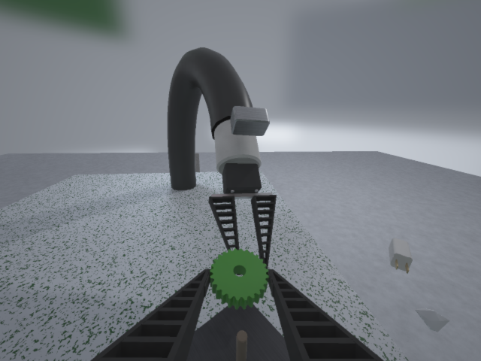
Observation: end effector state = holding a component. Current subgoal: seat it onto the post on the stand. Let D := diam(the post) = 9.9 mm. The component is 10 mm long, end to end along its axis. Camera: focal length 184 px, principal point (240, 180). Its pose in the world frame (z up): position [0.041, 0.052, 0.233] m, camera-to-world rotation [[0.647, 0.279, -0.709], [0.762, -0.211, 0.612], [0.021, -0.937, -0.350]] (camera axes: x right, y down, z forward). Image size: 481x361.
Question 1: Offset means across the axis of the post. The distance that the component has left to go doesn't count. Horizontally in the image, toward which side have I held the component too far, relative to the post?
The left.
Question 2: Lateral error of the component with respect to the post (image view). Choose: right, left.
Left
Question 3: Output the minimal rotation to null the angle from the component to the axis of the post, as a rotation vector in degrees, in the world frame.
[-1, -6, 0]
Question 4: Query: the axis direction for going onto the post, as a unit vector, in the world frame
[0.00, 0.00, -1.00]
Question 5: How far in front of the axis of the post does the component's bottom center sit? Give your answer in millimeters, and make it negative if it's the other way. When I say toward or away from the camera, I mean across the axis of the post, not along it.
-5.9
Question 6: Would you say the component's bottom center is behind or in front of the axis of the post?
behind
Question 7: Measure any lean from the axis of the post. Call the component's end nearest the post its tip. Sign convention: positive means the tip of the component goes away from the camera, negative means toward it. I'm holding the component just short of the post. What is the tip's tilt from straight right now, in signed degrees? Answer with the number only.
5
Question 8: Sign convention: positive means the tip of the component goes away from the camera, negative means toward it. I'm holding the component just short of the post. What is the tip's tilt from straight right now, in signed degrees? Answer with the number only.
5
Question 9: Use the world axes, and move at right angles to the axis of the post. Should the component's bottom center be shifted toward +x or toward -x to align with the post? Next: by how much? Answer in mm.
+x, 7.2 mm
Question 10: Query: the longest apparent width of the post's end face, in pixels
11 px
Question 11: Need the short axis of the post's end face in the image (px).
9 px
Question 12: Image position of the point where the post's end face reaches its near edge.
(241, 341)
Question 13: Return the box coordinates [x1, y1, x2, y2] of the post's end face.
[237, 330, 246, 341]
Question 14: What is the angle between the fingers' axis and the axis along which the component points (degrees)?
64°
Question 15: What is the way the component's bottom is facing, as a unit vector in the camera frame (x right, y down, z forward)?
[-0.07, 0.90, 0.43]
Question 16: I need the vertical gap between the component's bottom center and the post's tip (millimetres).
61.1 mm
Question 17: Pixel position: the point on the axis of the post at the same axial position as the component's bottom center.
(243, 286)
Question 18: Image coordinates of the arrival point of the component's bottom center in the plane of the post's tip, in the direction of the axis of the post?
(237, 328)
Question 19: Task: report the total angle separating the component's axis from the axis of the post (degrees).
6°
